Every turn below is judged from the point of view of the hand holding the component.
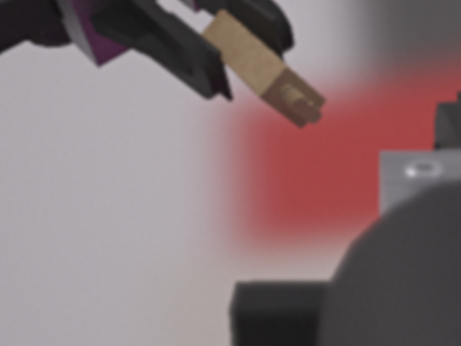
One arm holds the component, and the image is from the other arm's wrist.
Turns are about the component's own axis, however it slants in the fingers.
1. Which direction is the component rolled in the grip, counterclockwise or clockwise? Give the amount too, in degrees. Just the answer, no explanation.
Clockwise, 28°
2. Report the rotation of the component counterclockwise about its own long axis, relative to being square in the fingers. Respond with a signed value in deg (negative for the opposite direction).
-28
